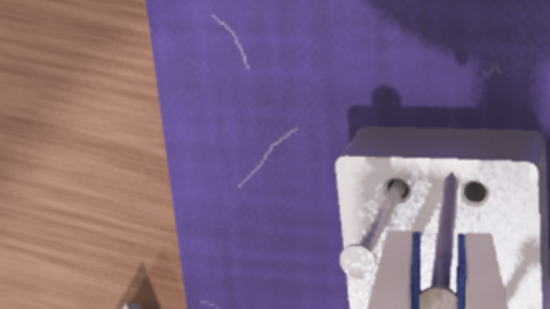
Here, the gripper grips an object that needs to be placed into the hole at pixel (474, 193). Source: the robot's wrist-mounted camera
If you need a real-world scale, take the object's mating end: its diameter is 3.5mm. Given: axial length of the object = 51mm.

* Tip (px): (452, 172)
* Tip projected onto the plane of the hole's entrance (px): (467, 139)
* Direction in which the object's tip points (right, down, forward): [0.07, -0.32, 0.94]
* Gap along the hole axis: 18.5 mm
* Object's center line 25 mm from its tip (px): (446, 230)
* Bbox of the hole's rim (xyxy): [463, 183, 485, 204]

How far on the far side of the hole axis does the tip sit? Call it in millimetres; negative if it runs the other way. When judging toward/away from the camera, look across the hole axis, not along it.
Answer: -12.5

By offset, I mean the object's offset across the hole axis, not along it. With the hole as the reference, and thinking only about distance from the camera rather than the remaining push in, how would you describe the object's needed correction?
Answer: Further from the camera
